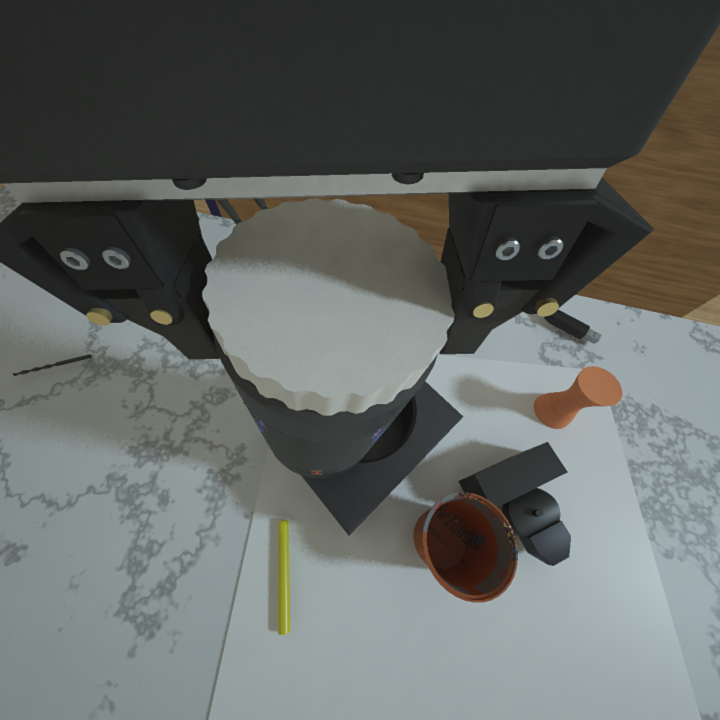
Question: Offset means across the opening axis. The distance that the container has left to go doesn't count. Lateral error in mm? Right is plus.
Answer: -24.7 mm
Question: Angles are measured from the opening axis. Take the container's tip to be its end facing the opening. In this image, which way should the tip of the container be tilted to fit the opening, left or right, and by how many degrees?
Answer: Right, 5 degrees
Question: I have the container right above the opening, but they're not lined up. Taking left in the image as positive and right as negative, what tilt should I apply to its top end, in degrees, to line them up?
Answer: 5°
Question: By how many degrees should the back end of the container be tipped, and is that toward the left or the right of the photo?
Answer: 5°, toward the left.
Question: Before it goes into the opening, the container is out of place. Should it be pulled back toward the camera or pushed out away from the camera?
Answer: Pushed out
